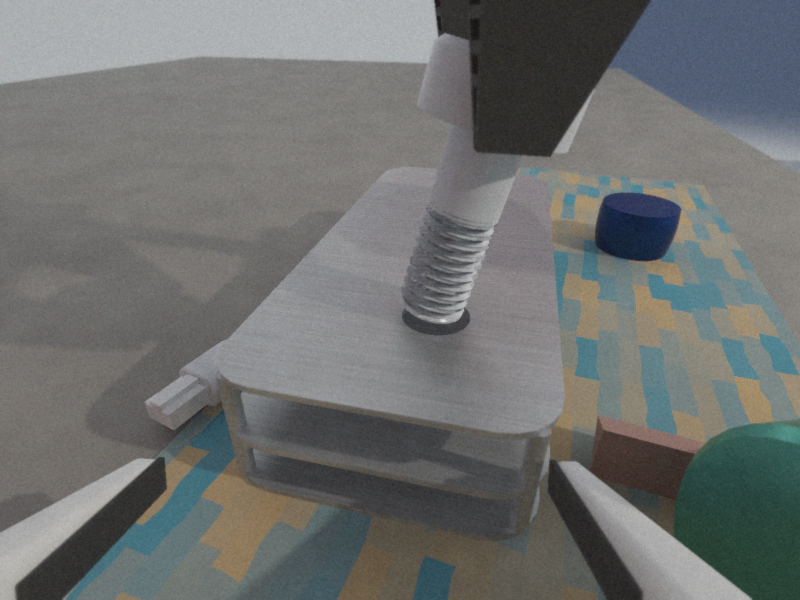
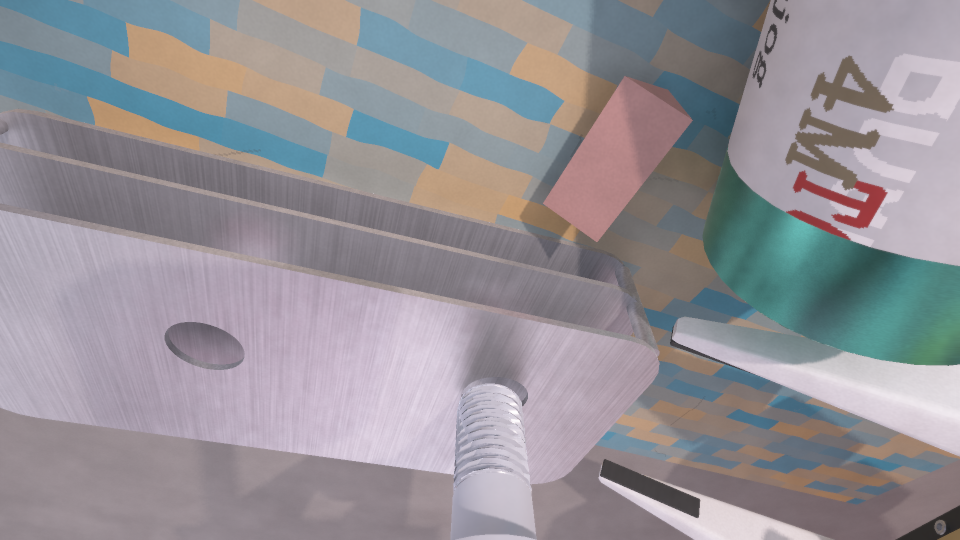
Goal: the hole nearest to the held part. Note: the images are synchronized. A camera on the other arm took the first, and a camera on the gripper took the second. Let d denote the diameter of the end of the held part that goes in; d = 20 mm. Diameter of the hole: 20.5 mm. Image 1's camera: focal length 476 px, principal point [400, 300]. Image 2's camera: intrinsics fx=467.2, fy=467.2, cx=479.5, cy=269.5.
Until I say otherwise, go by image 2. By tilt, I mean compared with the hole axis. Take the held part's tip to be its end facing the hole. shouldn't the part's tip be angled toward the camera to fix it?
yes
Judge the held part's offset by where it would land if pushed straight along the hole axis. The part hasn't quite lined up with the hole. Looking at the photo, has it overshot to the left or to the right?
It has overshot to the left.
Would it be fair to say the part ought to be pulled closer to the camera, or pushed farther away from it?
pulled
